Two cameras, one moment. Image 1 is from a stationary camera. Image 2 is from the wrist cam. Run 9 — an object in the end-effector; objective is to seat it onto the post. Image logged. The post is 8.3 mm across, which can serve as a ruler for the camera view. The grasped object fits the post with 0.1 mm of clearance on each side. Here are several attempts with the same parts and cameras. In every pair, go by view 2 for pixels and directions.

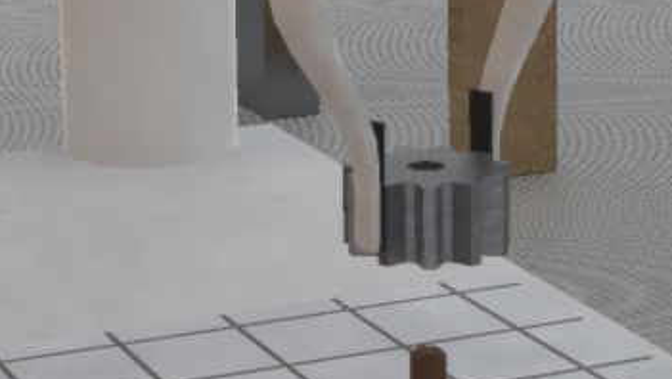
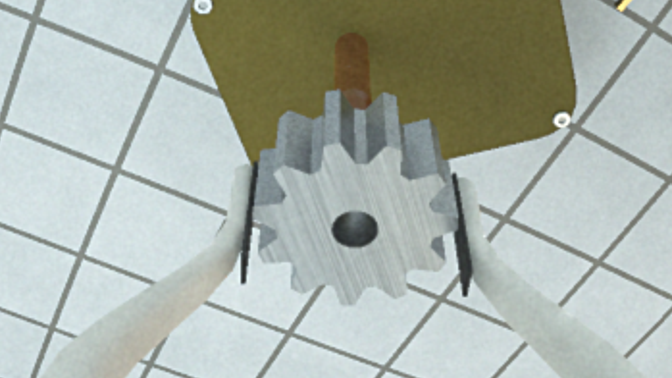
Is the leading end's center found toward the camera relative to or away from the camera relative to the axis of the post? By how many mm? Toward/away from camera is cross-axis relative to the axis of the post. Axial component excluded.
0.0 mm
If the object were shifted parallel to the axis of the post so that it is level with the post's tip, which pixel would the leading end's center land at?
[352, 107]

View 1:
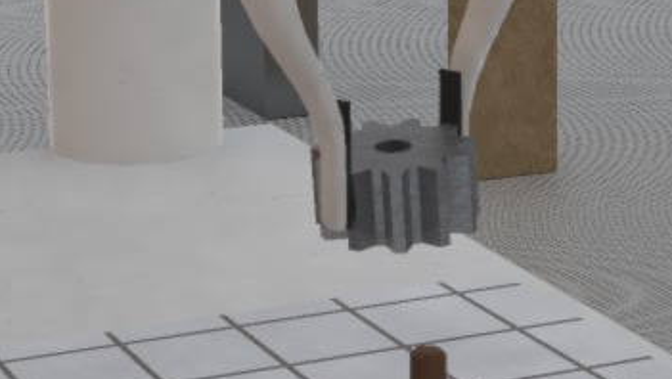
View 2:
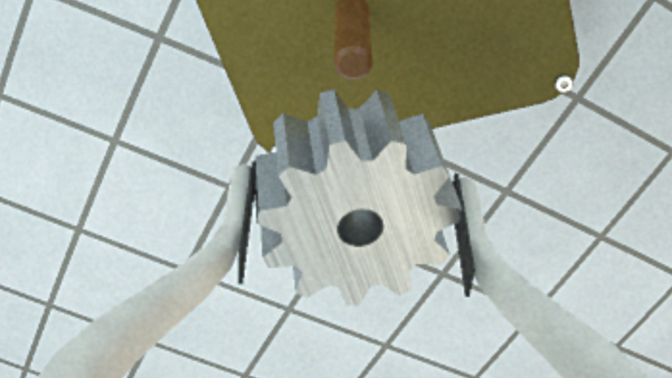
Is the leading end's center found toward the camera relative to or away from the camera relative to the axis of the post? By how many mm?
away, 8.8 mm
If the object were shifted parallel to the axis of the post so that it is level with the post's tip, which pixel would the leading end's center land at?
[347, 99]

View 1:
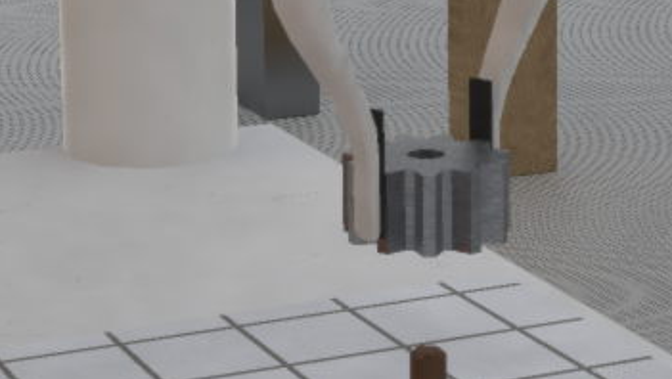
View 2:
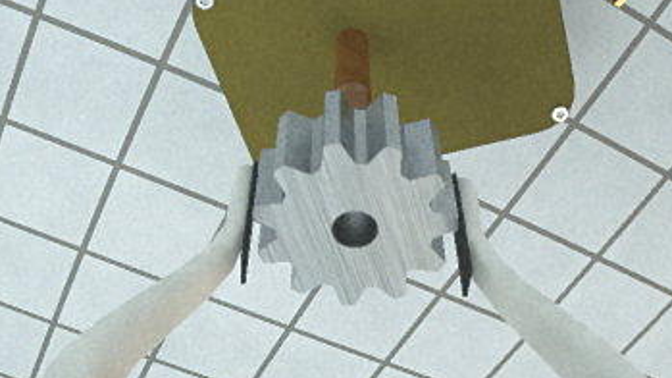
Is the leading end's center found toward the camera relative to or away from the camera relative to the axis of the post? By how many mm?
away, 0.1 mm
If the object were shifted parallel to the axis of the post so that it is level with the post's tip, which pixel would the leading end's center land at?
[352, 101]

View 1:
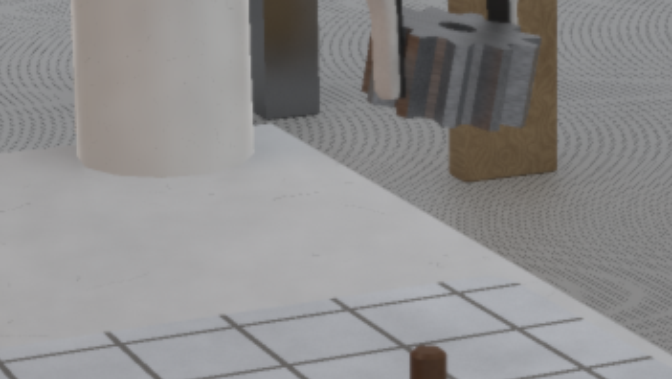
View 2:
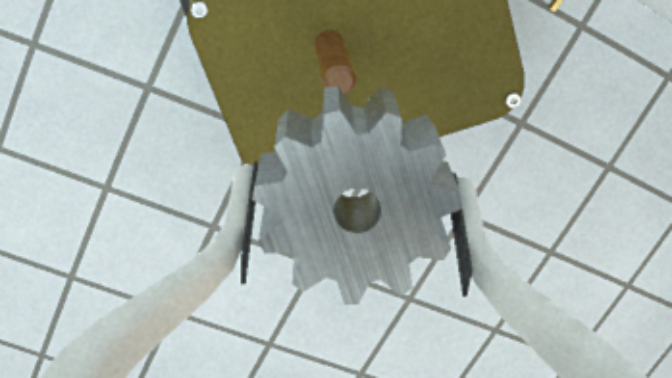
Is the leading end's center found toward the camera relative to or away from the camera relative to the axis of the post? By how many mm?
toward, 3.4 mm
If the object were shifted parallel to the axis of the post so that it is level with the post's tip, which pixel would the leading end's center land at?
[326, 72]
